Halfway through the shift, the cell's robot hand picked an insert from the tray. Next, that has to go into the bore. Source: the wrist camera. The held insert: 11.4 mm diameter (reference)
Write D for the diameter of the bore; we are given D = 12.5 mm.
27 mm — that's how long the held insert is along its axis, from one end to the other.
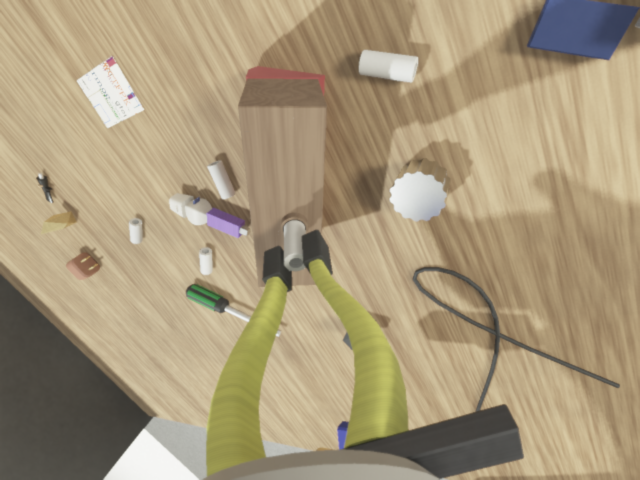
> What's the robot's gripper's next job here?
It's lined up and straight, so push it straight in.
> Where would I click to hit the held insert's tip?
[294, 229]
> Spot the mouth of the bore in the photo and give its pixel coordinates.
[294, 228]
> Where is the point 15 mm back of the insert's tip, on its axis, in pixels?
[295, 246]
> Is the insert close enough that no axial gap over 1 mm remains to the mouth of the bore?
yes
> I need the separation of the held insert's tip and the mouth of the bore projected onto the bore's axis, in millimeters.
0.2
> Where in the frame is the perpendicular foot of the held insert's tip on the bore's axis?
[294, 229]
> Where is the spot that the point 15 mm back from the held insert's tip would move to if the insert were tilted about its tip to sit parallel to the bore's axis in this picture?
[295, 246]
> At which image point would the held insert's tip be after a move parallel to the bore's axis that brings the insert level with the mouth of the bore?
[294, 228]
